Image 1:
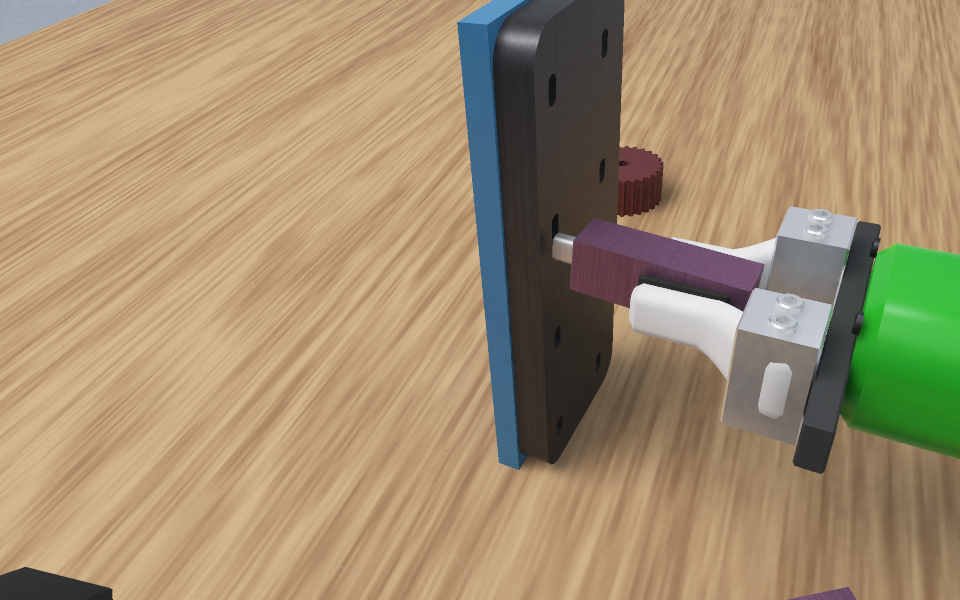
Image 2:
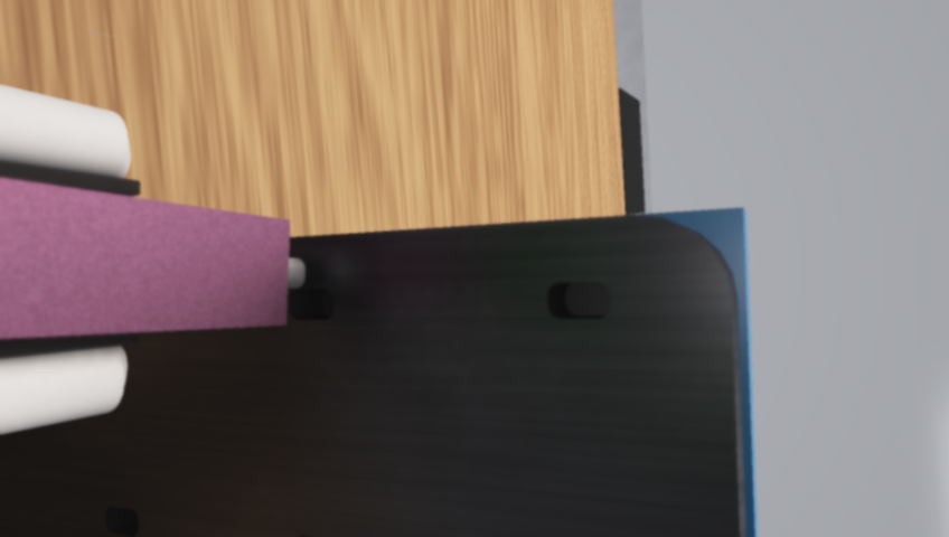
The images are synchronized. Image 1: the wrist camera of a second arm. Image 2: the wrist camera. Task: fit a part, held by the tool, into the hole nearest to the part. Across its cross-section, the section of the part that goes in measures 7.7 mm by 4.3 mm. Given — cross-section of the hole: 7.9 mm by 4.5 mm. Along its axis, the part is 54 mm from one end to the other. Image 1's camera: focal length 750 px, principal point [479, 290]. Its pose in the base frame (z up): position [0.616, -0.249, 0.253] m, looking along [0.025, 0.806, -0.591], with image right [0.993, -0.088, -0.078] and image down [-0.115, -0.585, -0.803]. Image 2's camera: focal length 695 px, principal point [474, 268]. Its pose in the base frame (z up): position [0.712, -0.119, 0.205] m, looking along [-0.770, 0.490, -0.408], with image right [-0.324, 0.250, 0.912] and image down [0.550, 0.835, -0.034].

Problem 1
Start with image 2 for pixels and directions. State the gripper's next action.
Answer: Swing the part's back end 3° to the near side, pivoting on its tip. Twist it 3° counterclockwise, as seen from its back end. Move the part 4.7 mm toward the bottom of the picture and 2.7 mm to the near side. Then slide it straight in.

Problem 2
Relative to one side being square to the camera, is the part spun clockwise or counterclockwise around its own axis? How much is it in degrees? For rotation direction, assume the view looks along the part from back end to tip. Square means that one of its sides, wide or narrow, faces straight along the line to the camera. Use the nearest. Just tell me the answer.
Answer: 1° counterclockwise
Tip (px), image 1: [555, 245]
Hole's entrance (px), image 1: [555, 227]
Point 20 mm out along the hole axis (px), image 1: [623, 241]
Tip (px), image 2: [285, 273]
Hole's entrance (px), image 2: [310, 304]
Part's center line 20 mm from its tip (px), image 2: [168, 267]
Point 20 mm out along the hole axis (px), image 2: [207, 311]
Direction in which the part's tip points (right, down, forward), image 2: [0.46, 0.04, 0.89]
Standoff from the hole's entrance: 2.2 mm
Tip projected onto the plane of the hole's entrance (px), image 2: [294, 273]
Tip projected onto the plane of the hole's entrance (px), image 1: [548, 244]
